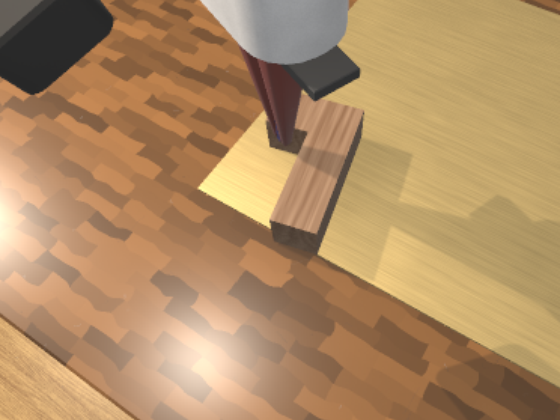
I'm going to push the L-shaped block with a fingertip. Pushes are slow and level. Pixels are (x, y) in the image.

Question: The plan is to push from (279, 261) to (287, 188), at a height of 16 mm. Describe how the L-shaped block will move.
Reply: It slides, and turns clockwise by about 15° (seen from above).
